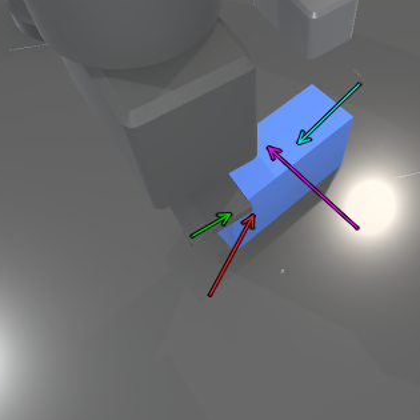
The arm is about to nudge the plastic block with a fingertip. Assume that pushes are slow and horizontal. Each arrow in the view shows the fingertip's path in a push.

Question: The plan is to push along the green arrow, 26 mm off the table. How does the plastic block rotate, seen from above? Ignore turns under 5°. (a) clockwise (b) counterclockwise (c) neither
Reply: c
